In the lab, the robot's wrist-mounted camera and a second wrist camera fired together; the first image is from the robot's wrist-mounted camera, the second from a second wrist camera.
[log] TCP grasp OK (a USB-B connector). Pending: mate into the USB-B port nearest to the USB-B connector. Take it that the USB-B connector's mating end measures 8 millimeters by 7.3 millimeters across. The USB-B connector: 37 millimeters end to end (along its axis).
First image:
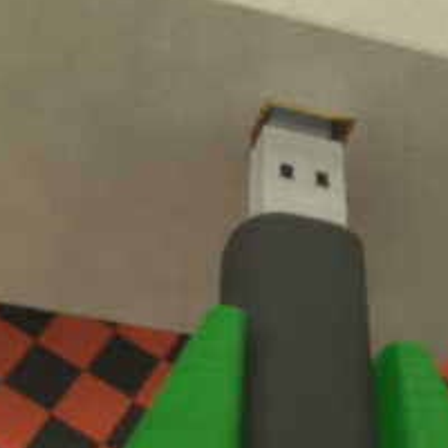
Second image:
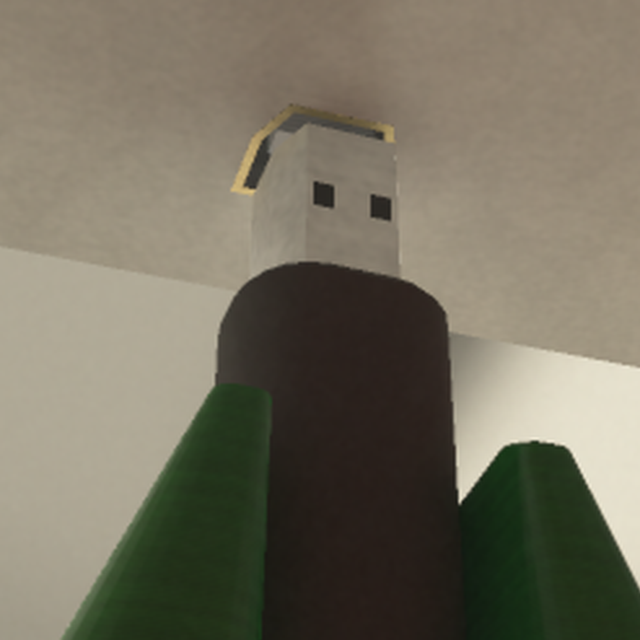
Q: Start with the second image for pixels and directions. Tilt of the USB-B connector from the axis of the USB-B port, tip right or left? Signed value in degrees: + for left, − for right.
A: 0
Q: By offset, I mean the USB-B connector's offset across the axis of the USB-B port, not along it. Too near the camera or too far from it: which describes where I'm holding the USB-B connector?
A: Too near the camera.
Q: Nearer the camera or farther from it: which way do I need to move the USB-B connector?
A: Farther from it.
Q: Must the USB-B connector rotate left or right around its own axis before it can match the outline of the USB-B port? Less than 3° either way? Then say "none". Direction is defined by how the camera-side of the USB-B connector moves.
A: none
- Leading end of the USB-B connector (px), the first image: (291, 156)
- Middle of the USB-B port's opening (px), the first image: (297, 138)
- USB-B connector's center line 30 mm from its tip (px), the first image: (294, 428)
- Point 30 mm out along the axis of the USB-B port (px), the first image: (302, 405)
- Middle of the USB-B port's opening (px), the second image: (321, 161)
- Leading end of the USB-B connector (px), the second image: (332, 169)
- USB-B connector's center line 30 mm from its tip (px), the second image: (333, 612)
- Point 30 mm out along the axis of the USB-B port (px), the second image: (320, 593)
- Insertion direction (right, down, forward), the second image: [-0.01, -0.75, 0.66]
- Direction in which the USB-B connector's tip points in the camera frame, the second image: [-0.01, -0.75, 0.66]
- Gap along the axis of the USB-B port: 2 mm
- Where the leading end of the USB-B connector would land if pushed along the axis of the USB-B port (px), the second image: (332, 150)
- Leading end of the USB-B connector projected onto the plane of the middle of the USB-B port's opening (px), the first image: (291, 145)
